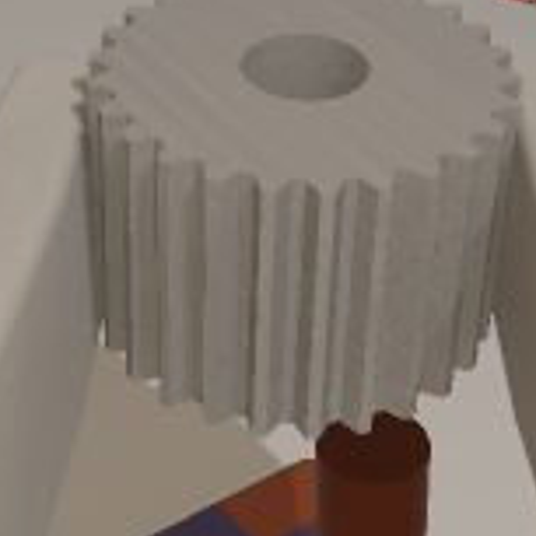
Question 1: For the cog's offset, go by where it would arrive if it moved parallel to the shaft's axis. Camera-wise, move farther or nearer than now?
Nearer
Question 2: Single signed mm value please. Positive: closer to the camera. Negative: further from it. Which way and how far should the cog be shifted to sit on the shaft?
5
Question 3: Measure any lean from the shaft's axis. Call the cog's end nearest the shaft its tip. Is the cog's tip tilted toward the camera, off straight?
No.
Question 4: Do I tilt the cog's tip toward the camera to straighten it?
Yes.
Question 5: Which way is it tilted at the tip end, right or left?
left
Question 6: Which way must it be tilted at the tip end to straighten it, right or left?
right
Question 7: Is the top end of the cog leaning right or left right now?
Right
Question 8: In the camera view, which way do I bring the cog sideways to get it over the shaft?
To the right
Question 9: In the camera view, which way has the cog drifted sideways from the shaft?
To the left
